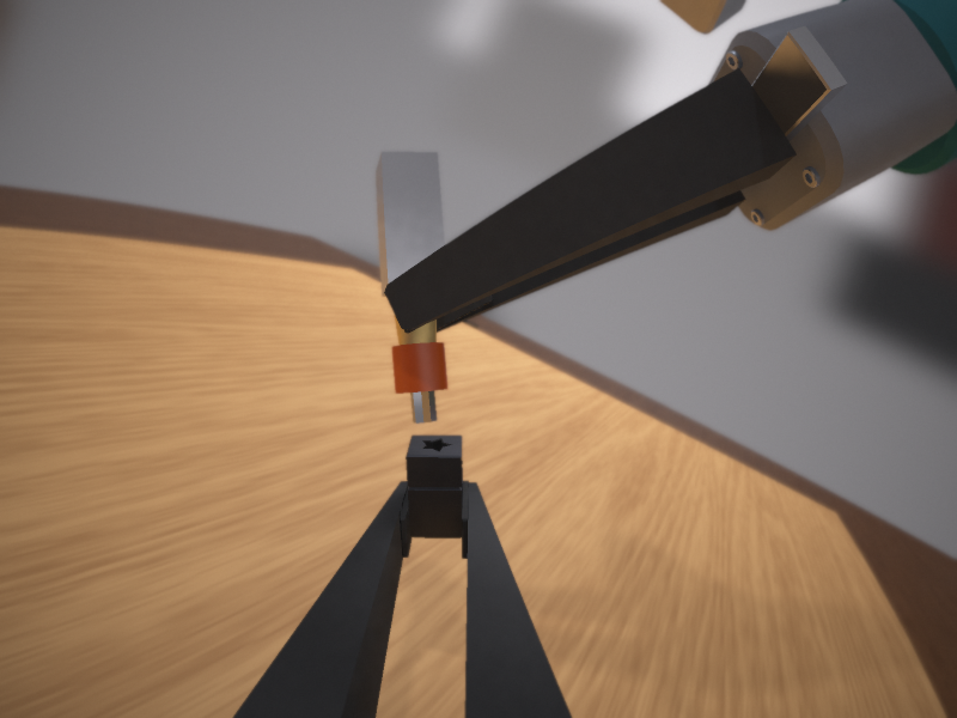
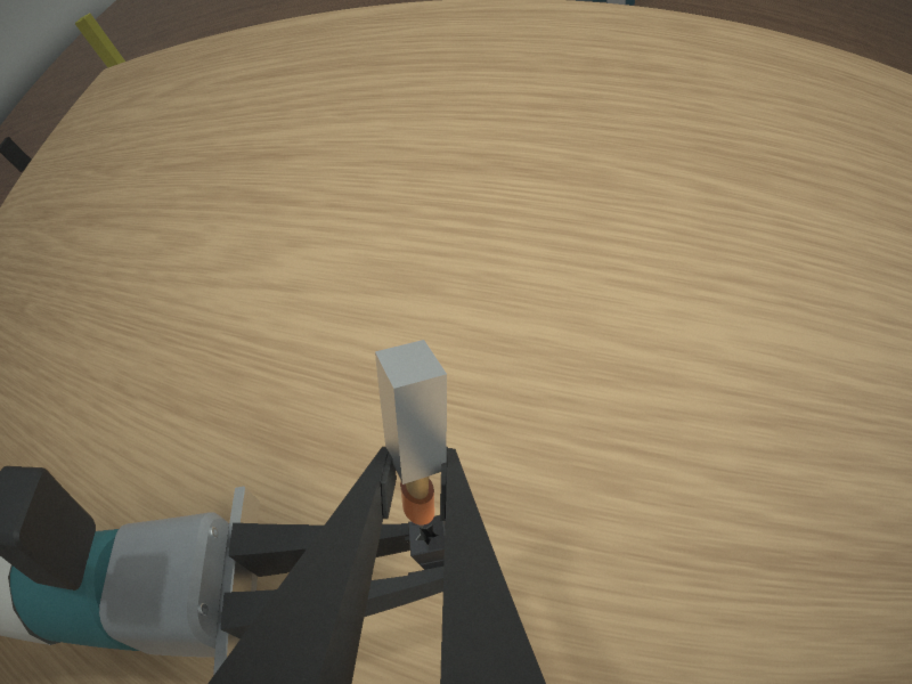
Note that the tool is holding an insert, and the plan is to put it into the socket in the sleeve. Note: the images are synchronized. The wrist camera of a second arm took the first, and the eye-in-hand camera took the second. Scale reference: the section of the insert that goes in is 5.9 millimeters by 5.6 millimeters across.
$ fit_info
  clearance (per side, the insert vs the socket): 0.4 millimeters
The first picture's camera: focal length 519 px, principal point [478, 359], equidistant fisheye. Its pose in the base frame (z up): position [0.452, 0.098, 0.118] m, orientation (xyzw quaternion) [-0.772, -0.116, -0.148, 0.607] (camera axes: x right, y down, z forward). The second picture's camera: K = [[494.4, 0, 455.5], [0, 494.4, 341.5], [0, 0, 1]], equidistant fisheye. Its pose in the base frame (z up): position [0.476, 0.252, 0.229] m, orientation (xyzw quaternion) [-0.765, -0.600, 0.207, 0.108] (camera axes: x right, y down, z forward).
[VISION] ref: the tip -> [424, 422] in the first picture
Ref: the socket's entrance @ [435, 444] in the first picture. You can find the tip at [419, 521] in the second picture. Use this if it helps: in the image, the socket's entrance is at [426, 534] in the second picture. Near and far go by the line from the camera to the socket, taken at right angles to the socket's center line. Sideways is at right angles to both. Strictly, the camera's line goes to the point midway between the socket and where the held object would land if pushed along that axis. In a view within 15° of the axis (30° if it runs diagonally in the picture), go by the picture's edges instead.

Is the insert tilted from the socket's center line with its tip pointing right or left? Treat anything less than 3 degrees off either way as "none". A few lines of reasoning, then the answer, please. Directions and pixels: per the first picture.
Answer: Tip at [424, 422]
50 mm back along its center line: [408, 218]
If it were straight, that would be at [420, 206]
The difference has a component of 13.3 px left
At about 4.28 px/mm, that's 13.3 / 4.28 = 3.1 mm
Its tail end leans asin(3.1 / 50) = 4° that way, so its tip points right
Answer: Right
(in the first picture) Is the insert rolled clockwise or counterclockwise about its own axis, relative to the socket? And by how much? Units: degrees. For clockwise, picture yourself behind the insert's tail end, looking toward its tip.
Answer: 18 degrees counterclockwise
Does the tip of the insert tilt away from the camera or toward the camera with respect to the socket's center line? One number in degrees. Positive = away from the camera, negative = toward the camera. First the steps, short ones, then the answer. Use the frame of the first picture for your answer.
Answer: If it were straight, the insert would be seen about 68° from end-on
It's seen about 86° from end-on
Its tail end leans 86 - 68 = 18° away from the camera, so its tip points toward the camera
Answer: -18
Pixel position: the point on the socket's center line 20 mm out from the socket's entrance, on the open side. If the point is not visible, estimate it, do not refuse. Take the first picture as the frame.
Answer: [433, 365]
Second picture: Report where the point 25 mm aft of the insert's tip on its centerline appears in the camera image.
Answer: [416, 473]
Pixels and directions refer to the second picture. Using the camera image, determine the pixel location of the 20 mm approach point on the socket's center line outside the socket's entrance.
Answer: [405, 508]
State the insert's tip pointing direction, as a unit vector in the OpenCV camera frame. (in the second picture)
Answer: [-0.02, 0.81, 0.59]
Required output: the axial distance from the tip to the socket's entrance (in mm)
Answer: 6.0
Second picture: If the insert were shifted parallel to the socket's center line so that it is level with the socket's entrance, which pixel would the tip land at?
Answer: [425, 528]
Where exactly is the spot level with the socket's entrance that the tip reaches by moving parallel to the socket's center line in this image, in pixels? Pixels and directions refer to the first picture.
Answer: [425, 444]
